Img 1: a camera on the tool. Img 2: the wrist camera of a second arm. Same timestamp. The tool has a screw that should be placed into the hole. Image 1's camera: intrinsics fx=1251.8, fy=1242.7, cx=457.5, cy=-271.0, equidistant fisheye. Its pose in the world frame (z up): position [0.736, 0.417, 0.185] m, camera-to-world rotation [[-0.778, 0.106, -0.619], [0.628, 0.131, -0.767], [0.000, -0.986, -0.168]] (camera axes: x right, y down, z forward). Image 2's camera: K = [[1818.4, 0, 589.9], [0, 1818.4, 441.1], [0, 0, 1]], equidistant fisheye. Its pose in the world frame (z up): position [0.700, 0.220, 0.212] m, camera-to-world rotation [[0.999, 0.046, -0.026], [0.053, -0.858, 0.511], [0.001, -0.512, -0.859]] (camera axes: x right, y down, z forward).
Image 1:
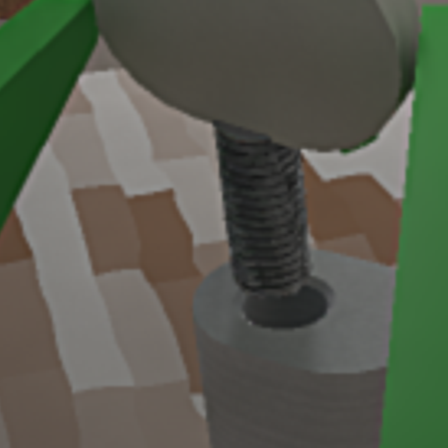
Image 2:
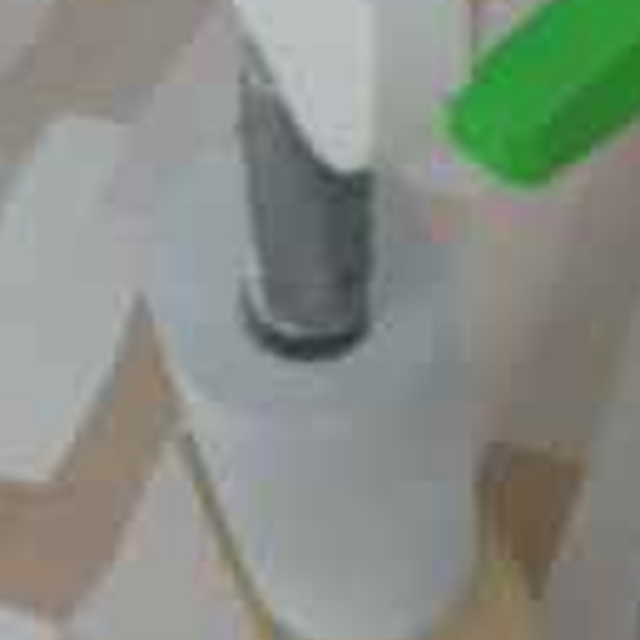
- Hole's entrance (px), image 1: (284, 299)
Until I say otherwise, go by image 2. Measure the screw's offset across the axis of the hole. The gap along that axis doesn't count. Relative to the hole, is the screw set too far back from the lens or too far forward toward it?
Too far forward toward the lens, 1.6 mm.
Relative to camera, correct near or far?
Far
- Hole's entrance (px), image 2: (311, 301)
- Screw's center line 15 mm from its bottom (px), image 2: (308, 156)
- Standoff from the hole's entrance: 3.4 mm
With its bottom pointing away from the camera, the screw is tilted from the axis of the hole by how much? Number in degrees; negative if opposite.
-5
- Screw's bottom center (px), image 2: (310, 292)
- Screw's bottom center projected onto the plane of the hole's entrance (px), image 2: (316, 316)
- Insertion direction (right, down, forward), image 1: [0.00, 0.99, 0.17]
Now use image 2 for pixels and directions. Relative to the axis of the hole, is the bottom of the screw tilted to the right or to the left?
Left
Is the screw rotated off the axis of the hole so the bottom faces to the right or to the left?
Left
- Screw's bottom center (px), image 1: (272, 273)
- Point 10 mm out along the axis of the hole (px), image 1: (279, 234)
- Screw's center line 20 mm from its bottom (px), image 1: (258, 149)
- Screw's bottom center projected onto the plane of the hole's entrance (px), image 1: (274, 295)
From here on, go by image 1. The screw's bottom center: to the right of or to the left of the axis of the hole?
Left
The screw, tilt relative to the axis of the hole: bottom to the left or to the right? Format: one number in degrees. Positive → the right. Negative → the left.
1
